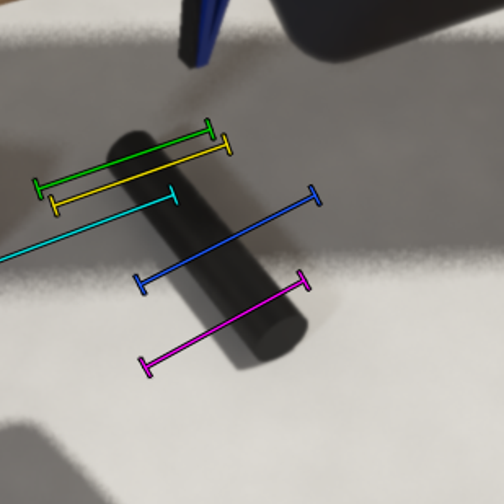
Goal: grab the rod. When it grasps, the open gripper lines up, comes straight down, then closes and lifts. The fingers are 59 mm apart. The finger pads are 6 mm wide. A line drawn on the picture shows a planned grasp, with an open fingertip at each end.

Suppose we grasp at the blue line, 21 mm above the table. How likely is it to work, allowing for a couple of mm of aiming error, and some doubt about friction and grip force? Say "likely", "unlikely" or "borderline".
unlikely
